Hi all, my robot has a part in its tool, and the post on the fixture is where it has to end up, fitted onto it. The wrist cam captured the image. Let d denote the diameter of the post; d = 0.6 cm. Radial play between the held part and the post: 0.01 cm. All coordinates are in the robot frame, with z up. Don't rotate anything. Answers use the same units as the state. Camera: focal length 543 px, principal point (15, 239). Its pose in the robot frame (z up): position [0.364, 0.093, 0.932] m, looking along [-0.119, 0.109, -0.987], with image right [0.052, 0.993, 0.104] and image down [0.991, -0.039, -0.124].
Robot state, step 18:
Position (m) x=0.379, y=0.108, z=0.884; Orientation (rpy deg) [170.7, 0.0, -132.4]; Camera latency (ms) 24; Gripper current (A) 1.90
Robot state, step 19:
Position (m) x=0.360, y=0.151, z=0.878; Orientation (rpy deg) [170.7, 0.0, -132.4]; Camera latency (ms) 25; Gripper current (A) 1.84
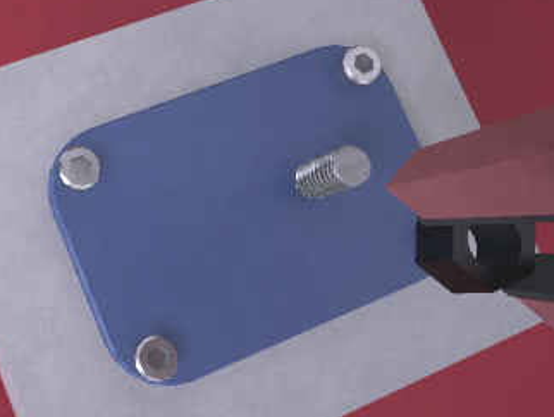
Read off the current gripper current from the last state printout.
1.84 A
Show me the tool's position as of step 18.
x=0.379, y=0.108, z=0.884
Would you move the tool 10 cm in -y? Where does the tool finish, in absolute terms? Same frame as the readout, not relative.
x=0.360, y=0.051, z=0.878
